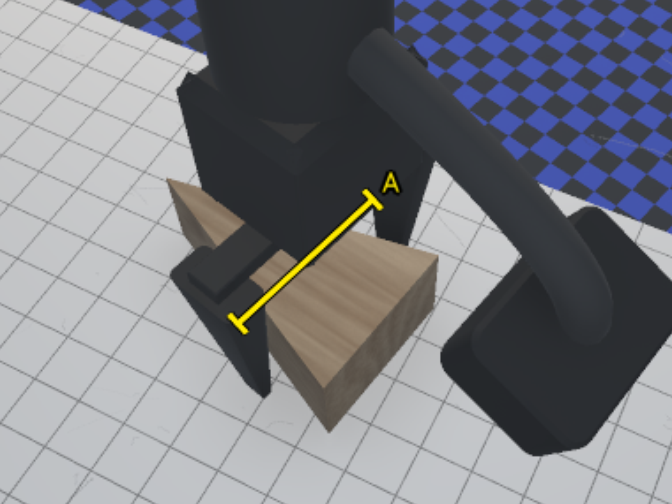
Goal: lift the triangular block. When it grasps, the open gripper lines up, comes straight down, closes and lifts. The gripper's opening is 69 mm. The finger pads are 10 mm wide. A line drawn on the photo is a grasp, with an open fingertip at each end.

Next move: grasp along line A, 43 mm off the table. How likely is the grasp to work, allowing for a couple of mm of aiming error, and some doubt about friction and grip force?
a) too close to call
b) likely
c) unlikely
c
